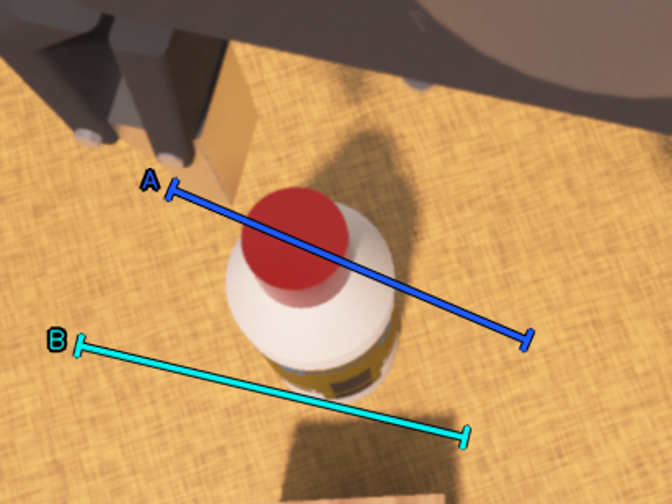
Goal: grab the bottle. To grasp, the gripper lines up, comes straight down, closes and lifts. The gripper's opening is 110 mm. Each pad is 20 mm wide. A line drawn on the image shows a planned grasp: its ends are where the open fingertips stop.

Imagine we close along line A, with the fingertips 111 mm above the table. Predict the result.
It's held firmly, and lifts cleanly.
